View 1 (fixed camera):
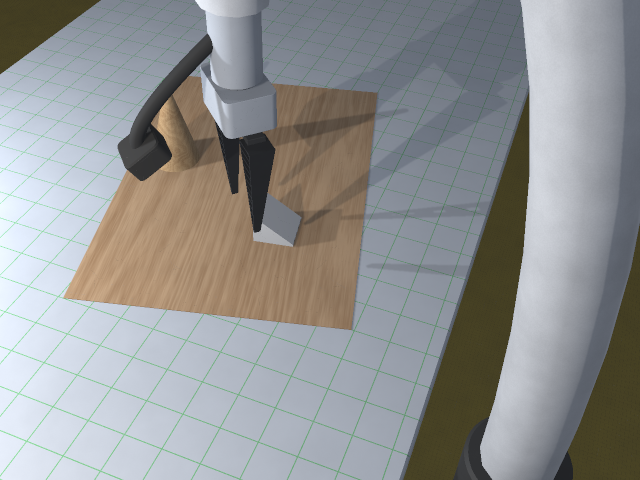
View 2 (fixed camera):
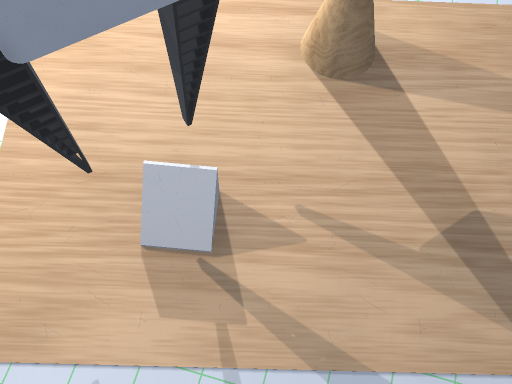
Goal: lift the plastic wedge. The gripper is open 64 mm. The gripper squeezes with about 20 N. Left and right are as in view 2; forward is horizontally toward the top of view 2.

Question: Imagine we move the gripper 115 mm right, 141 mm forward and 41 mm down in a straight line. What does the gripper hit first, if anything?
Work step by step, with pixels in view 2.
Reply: Path of the gripper's tip: (139, 144) to (307, 19)
Height above the table: 45 mm to 4 mm
After 133 mm, a finger hits the wooden cone at (308, 34).
Answer: The wooden cone
